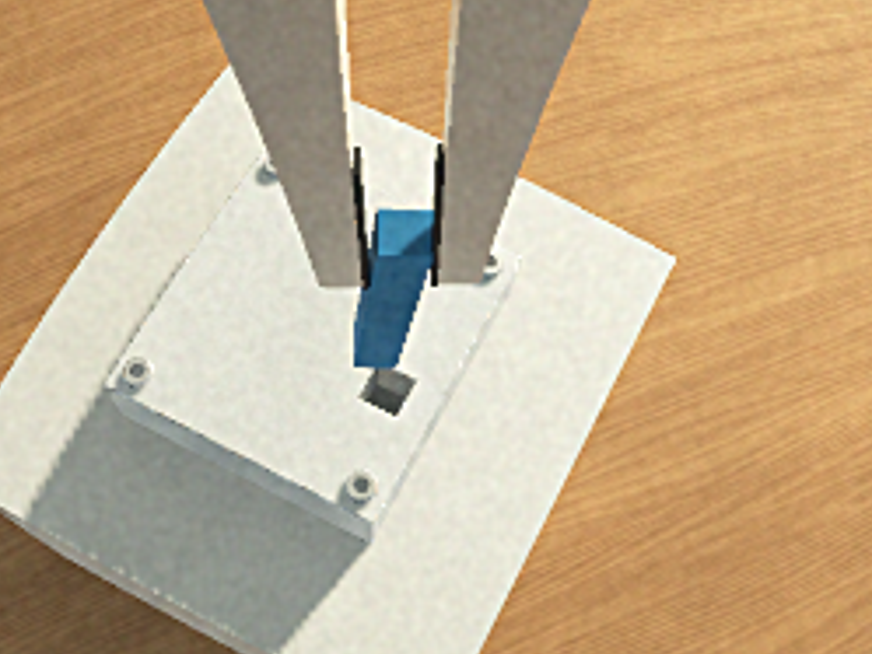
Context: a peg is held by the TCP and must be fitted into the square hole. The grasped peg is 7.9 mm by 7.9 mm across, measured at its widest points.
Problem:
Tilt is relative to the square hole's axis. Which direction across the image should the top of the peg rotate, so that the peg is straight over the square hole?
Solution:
Left
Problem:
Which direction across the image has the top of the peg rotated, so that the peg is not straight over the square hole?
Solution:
Right
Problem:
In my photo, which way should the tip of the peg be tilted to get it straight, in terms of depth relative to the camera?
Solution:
Toward the camera
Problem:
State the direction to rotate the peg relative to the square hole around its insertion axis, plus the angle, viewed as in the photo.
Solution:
clockwise, 29°
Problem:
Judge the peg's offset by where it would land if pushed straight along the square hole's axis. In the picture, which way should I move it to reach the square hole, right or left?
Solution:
right
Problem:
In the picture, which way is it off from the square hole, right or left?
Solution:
left
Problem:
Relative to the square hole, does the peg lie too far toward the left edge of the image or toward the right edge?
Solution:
It lies too far toward the left edge.
